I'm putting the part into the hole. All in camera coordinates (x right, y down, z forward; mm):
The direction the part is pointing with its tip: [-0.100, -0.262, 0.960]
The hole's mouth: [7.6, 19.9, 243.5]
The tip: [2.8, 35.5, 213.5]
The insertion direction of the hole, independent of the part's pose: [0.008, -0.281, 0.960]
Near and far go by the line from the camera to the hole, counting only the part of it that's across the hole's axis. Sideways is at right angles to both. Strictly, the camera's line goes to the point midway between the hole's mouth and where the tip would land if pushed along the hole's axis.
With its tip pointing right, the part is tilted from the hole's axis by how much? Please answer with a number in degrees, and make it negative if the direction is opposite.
-6

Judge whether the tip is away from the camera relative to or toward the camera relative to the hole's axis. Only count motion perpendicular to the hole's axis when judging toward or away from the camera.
away

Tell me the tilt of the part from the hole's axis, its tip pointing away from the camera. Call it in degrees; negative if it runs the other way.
1

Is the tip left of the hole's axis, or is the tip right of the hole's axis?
left
